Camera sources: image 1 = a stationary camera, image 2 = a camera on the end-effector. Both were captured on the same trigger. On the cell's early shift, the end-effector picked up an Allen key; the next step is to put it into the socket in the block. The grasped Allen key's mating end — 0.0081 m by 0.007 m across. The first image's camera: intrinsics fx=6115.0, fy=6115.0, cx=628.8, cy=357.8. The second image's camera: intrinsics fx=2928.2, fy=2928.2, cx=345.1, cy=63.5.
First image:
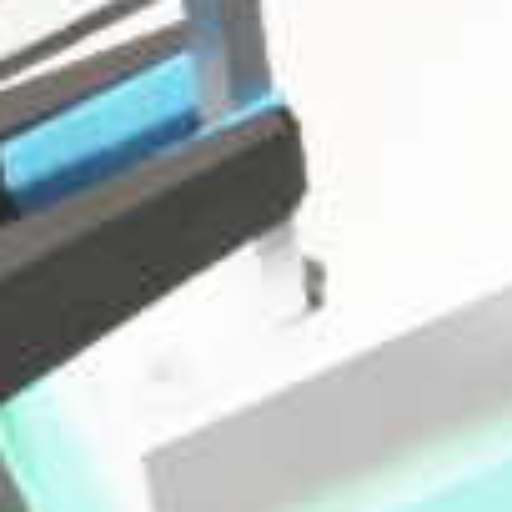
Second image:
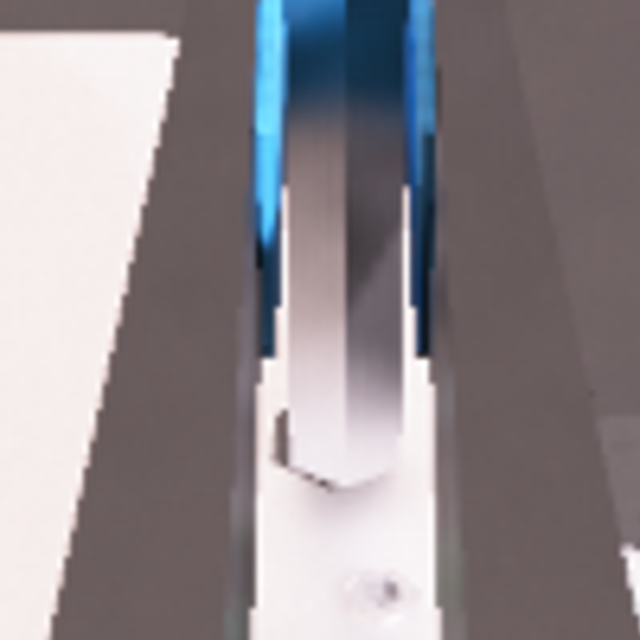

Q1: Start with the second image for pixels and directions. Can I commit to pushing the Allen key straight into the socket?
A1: No. Twist the Allen key 4° clockwise, as seen from its rear end. Shift the Allen key 0.7 mm left and 2.1 mm farther from the camera. Then guide it straight in.

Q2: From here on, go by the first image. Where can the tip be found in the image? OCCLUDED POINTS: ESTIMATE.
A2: (269, 295)

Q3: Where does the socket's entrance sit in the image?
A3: (285, 285)

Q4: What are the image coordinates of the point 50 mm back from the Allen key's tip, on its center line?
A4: (228, 30)

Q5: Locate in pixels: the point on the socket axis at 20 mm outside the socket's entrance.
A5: (268, 181)

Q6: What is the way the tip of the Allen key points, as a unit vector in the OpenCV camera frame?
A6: [0.02, 0.46, 0.89]

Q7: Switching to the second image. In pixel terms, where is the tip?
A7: (345, 448)

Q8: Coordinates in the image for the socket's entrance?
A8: (334, 439)

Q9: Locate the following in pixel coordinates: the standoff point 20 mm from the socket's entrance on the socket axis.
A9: (326, 197)

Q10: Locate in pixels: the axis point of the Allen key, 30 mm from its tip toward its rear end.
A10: (345, 68)

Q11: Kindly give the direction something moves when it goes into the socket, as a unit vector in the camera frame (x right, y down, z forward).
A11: [0.02, 0.81, 0.59]

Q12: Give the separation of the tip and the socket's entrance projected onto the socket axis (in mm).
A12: 1.2 mm

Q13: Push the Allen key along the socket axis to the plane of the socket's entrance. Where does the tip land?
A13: (346, 461)

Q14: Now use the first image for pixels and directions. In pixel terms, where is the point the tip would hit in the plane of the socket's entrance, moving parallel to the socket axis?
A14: (270, 301)

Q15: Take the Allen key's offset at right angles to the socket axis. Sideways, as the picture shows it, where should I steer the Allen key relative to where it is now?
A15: Further right

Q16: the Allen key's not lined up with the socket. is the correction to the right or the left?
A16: to the right
